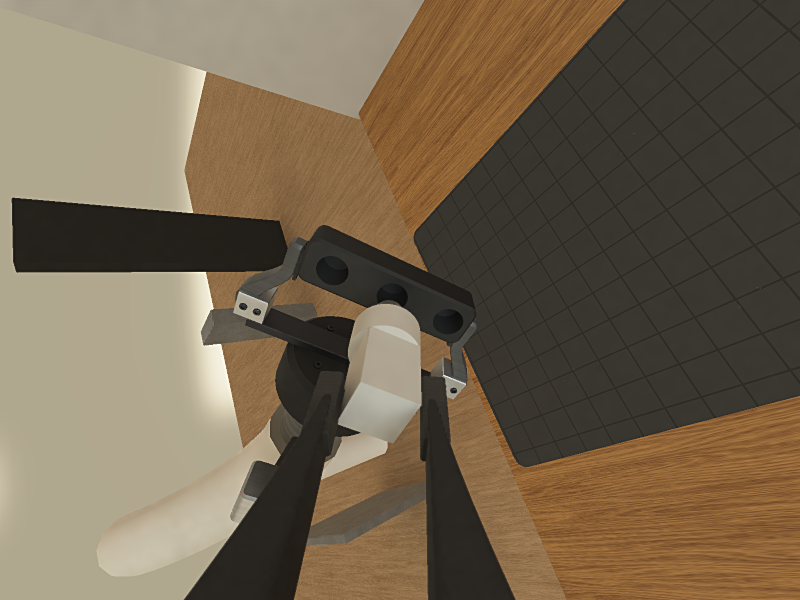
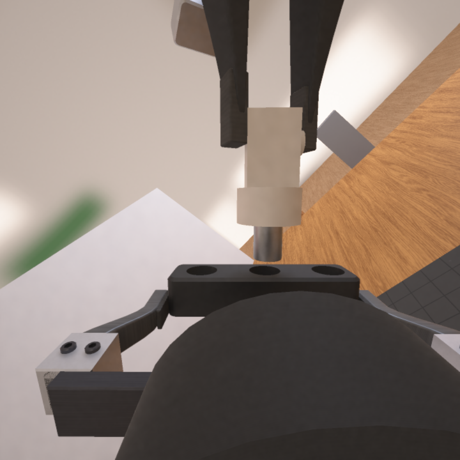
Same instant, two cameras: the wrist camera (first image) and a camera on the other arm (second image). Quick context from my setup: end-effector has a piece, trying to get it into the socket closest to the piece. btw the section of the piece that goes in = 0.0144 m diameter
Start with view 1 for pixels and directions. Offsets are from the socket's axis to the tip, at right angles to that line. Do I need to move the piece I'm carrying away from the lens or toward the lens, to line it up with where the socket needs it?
I need to move it toward the lens.
